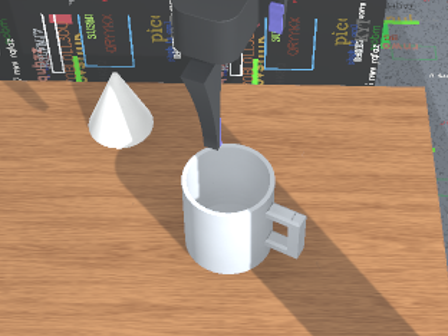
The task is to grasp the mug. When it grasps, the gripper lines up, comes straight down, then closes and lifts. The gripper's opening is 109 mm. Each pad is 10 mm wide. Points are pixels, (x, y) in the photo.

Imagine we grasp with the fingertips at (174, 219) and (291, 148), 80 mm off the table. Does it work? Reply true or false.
false
